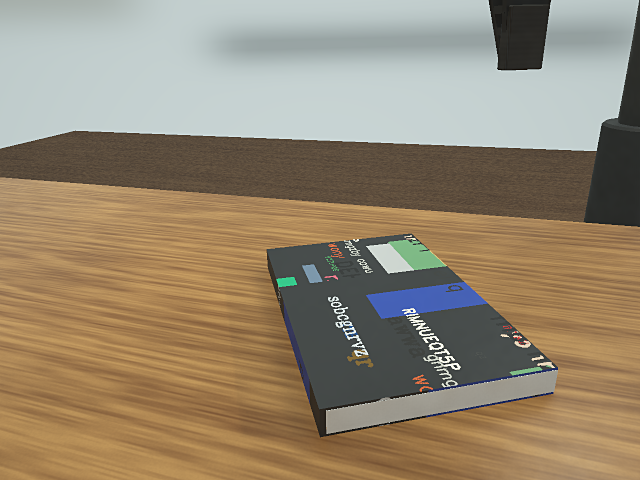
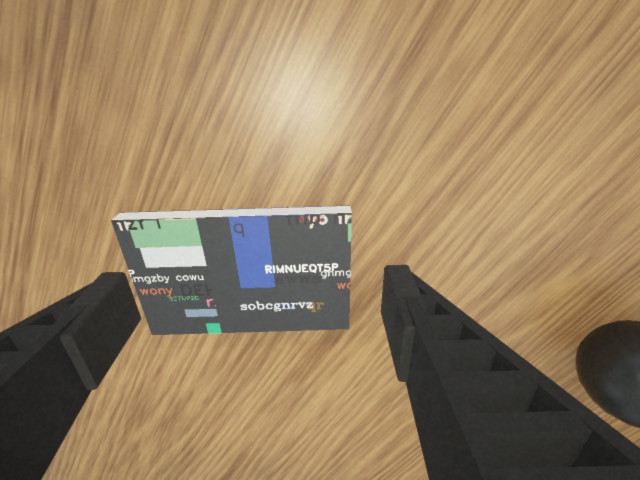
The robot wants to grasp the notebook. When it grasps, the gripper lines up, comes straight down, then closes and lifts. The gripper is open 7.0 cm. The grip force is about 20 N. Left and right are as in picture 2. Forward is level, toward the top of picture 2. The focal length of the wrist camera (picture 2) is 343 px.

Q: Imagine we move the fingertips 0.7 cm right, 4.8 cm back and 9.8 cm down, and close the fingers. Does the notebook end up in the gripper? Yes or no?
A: No

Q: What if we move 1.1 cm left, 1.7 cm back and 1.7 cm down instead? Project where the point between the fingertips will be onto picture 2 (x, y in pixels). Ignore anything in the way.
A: (237, 301)

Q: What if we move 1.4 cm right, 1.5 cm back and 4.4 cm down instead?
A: (309, 256)

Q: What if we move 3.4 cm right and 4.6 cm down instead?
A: (360, 221)

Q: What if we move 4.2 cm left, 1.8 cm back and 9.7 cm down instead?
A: (209, 210)

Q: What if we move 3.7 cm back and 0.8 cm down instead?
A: (270, 361)

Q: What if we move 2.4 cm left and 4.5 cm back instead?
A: (199, 398)

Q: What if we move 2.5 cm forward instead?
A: (249, 212)
